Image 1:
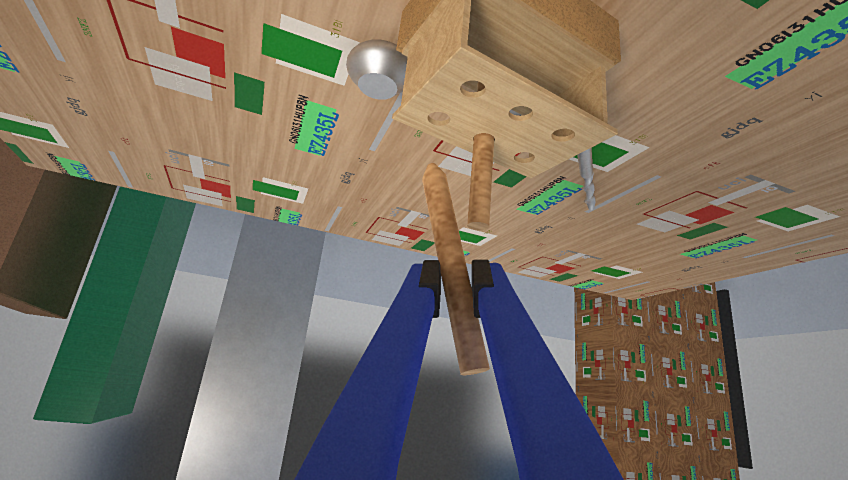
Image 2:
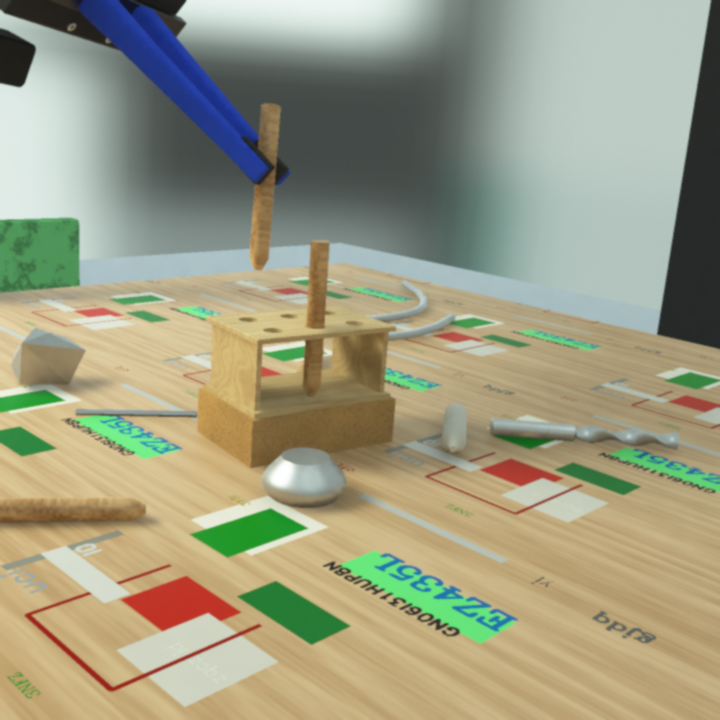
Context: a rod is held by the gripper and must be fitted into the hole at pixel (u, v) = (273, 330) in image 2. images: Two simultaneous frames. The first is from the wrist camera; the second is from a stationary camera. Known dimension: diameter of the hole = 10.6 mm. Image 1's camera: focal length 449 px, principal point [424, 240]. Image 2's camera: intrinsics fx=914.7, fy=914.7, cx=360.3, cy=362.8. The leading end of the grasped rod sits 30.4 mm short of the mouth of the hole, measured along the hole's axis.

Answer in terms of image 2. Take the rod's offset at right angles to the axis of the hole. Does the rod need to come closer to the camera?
Yes.
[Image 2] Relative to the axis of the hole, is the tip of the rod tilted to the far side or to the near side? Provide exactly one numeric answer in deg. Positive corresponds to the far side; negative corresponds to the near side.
-16
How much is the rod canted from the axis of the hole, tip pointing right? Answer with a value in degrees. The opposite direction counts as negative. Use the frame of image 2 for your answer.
-2
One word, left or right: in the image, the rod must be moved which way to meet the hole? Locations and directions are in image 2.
right
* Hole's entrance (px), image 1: [438, 118]
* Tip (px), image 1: [431, 165]
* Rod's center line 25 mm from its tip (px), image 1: [442, 217]
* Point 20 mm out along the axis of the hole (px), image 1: [434, 156]
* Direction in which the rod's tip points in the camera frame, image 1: [-0.16, -0.88, 0.44]
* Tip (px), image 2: [258, 269]
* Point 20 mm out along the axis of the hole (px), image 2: [275, 292]
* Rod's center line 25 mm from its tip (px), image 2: [261, 221]
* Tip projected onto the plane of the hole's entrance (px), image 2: [255, 327]
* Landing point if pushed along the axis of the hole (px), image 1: [438, 105]
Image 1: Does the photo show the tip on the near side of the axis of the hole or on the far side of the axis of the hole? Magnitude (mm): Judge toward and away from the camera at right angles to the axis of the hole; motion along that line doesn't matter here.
10.0 mm to the near side
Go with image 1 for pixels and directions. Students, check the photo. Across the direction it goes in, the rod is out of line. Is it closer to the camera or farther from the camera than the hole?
Closer
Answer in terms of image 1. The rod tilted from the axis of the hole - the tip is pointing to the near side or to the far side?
Far side
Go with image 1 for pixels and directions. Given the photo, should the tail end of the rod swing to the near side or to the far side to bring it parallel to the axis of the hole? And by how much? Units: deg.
7° to the far side
